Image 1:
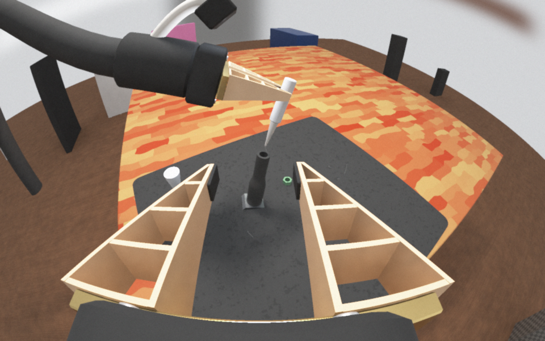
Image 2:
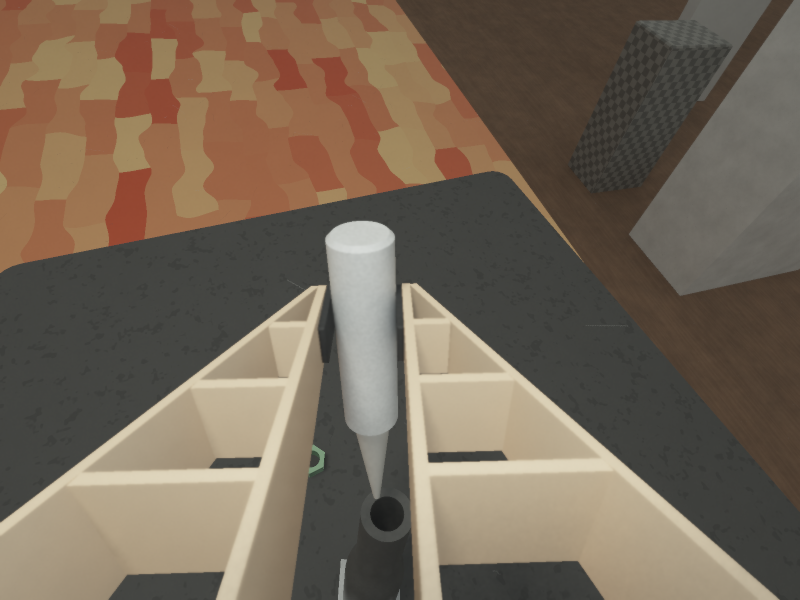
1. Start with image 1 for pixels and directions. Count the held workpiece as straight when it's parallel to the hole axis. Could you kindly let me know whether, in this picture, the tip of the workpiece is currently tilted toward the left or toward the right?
The tip is tilted toward the left.
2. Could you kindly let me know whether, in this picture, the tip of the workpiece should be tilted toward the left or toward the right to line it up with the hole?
The tip should be tilted toward the right.
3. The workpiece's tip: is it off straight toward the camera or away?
Toward, by 9°.
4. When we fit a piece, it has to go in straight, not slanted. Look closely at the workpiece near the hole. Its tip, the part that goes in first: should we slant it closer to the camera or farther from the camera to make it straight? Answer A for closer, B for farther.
B
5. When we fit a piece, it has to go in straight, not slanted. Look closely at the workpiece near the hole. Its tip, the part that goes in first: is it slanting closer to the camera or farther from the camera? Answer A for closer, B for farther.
A
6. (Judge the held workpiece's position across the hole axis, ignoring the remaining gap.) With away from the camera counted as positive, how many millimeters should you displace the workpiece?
-4.2 mm
